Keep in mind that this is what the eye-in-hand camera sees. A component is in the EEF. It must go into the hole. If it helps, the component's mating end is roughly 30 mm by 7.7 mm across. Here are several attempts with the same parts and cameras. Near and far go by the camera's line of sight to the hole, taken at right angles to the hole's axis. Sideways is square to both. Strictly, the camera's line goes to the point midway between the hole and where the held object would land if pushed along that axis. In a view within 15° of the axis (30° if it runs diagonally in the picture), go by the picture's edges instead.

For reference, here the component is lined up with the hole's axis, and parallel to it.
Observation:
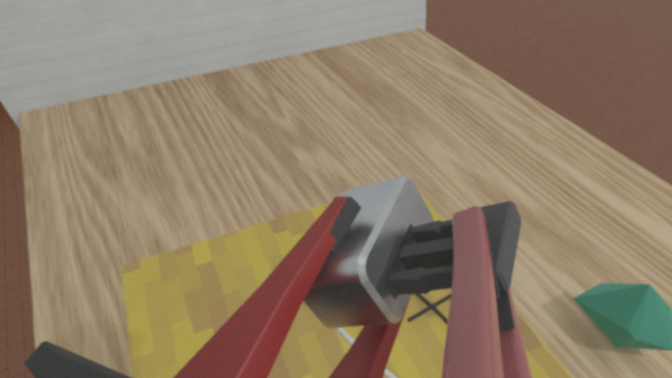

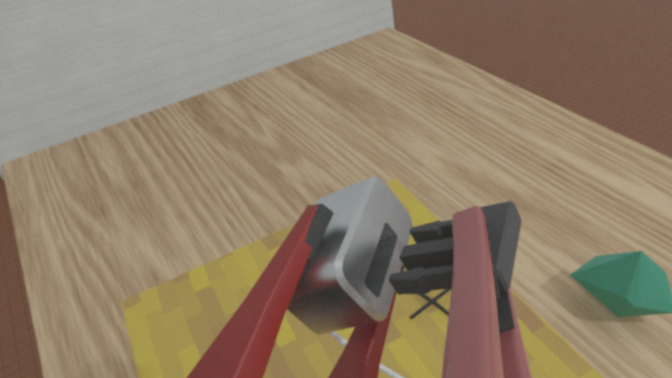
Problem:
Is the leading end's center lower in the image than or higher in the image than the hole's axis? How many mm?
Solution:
lower, 2.8 mm

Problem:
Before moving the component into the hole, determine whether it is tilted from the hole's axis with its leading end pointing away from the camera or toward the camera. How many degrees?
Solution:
0°

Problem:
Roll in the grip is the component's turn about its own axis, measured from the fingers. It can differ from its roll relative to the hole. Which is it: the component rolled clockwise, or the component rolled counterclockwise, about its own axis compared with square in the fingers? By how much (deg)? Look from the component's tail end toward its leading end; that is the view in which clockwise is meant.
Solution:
0°

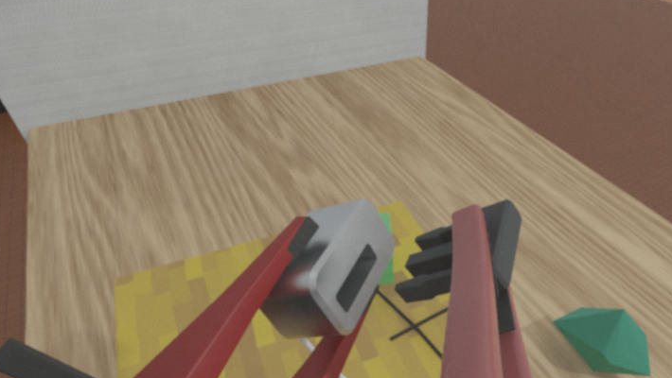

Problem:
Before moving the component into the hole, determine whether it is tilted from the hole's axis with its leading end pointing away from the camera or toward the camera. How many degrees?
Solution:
away, 6°

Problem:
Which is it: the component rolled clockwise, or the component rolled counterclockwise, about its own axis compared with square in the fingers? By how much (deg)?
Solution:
0°

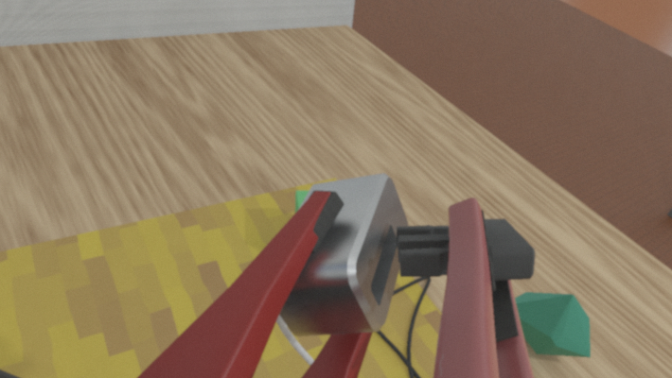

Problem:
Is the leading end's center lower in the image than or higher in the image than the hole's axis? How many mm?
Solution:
higher, 3.7 mm

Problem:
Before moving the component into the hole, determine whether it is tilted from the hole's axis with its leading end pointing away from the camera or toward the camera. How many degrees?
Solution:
toward, 22°

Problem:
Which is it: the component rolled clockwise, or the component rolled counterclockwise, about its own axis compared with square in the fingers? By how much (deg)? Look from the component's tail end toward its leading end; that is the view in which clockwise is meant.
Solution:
clockwise, 16°

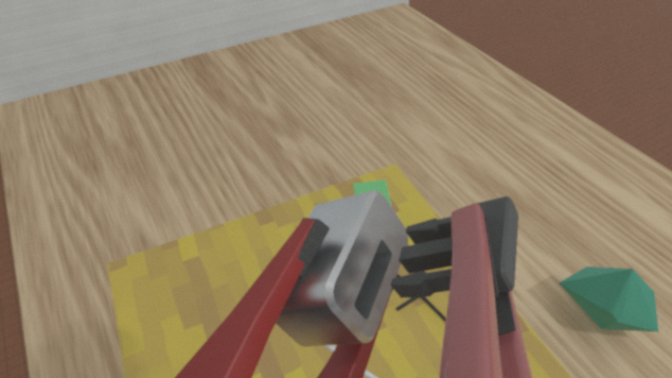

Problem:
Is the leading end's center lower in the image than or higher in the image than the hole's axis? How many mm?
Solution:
higher, 4.4 mm

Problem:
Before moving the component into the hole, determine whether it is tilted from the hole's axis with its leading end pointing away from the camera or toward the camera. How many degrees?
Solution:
toward, 2°

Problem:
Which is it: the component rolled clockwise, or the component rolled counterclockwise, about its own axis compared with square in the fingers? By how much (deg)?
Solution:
counterclockwise, 7°

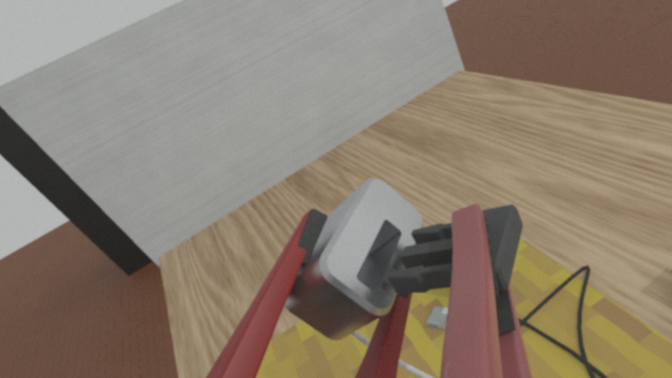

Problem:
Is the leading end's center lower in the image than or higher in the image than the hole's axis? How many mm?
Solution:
lower, 6.9 mm

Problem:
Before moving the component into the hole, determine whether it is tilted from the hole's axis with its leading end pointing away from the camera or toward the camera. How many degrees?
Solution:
toward, 9°

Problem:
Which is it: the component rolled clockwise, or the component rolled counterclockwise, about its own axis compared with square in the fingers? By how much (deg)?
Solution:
clockwise, 5°

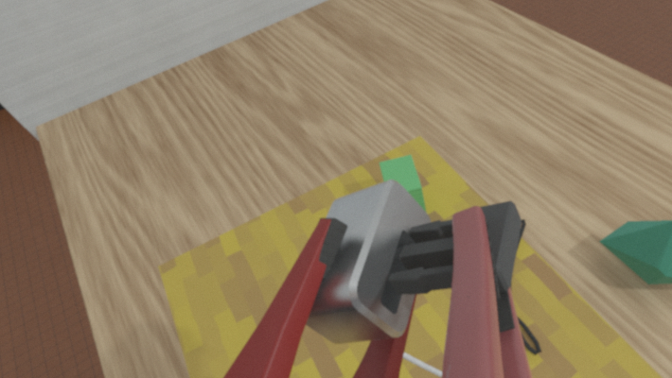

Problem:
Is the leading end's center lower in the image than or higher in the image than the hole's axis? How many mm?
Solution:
higher, 3.3 mm

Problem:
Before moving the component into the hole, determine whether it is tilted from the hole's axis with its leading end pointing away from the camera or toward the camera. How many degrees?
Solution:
toward, 6°

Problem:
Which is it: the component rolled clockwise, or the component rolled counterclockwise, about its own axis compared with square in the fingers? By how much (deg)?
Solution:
0°

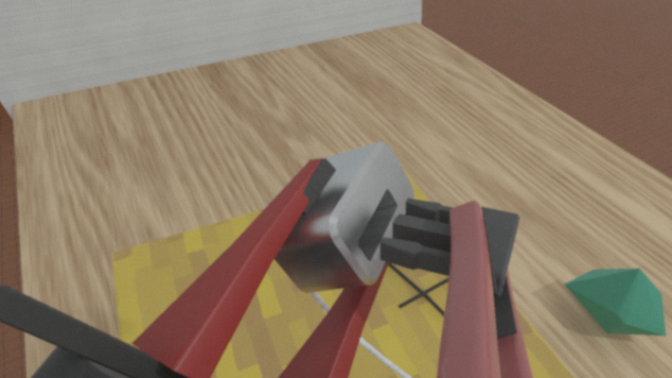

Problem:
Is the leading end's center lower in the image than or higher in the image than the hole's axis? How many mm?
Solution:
lower, 2.5 mm

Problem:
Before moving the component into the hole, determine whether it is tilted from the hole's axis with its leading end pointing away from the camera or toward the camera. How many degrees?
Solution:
toward, 14°

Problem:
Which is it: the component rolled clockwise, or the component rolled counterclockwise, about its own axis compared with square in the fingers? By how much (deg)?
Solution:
clockwise, 7°
